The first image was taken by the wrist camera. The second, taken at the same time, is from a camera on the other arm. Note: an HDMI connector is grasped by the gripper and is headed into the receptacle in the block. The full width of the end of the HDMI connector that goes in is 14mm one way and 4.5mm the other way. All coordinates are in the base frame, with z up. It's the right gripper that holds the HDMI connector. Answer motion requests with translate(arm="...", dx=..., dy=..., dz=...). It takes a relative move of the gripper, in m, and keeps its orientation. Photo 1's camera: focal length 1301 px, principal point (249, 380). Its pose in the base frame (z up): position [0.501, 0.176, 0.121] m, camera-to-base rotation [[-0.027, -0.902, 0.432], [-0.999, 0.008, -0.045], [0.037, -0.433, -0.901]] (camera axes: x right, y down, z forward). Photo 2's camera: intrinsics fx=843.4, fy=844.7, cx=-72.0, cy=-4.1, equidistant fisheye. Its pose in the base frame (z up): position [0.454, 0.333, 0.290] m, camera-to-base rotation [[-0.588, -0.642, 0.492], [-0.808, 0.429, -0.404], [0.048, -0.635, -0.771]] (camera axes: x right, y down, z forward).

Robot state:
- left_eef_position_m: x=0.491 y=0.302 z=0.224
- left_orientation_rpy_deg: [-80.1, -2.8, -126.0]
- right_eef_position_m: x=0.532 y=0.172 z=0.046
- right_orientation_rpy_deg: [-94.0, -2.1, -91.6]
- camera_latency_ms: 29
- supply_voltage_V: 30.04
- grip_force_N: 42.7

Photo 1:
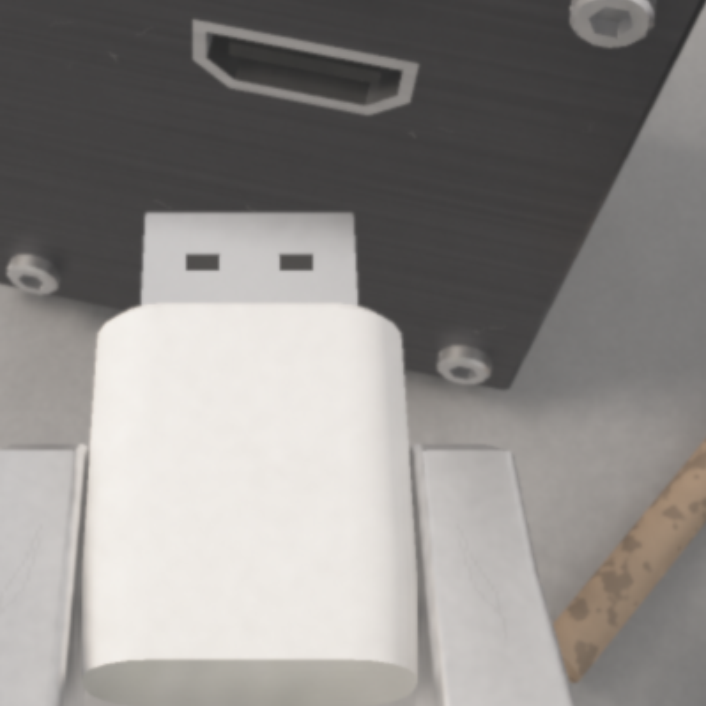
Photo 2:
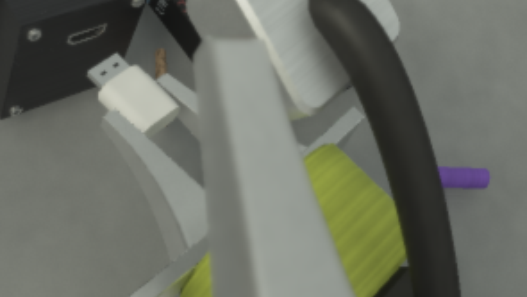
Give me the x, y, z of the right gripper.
x=0.532 y=0.172 z=0.046

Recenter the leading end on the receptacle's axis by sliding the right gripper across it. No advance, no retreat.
translate(arm="right", dx=0.000, dy=-0.001, dz=0.001)

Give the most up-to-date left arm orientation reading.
[-80.1, -2.8, -126.0]
